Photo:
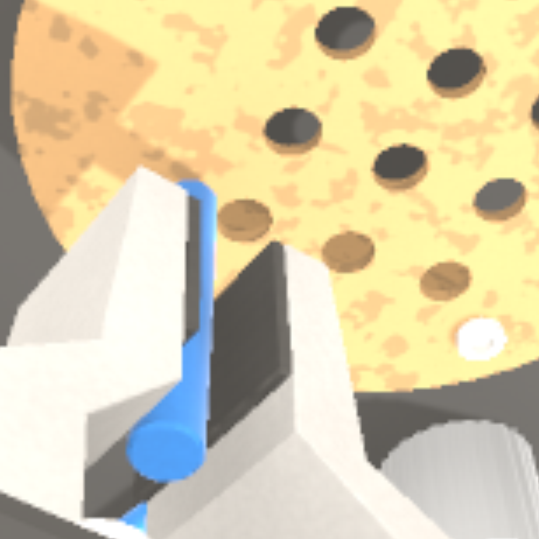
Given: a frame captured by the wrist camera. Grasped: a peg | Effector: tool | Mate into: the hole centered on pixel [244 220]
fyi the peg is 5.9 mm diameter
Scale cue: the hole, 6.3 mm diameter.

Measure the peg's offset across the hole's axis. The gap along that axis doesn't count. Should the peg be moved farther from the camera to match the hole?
Yes

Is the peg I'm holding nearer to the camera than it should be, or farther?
It's nearer than it should be.

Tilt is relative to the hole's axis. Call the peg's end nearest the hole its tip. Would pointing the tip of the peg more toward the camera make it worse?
No

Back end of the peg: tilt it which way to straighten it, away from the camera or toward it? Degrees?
Away from the camera, 13°

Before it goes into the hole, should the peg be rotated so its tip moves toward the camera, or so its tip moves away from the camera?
It should be rotated so its tip moves toward the camera.

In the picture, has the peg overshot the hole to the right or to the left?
It has overshot to the left.
